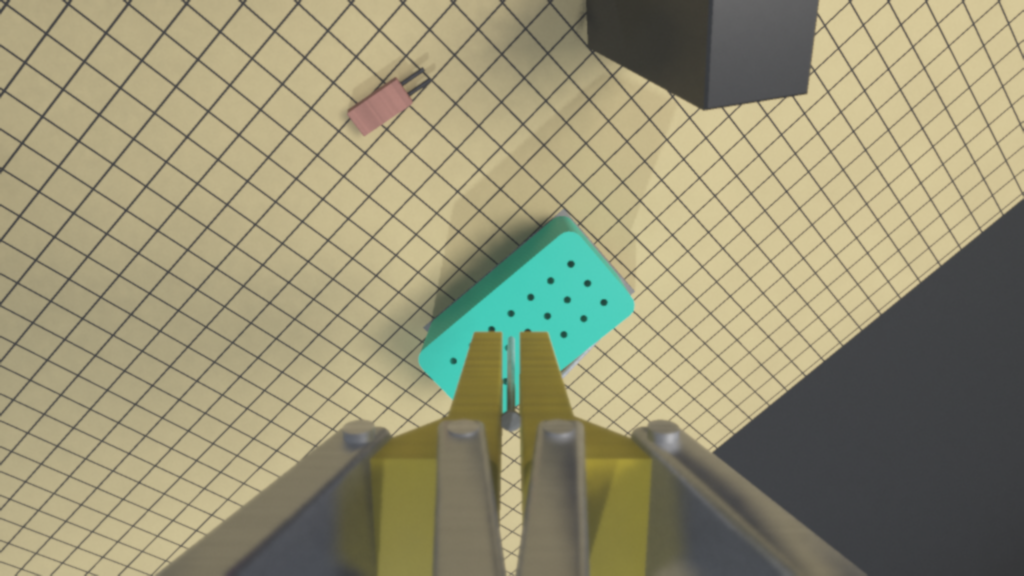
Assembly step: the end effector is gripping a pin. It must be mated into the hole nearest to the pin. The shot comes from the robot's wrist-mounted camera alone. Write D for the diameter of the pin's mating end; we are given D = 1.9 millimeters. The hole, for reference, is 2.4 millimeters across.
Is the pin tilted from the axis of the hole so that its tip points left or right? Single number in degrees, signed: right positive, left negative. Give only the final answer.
0

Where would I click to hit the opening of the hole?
[510, 313]

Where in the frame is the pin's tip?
[510, 336]

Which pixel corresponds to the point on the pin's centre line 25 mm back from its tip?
[510, 371]

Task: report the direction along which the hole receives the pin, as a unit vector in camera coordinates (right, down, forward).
[0.00, -0.26, 0.97]

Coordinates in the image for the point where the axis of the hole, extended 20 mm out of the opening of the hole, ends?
[510, 335]

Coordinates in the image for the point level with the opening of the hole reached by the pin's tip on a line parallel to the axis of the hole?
[510, 312]
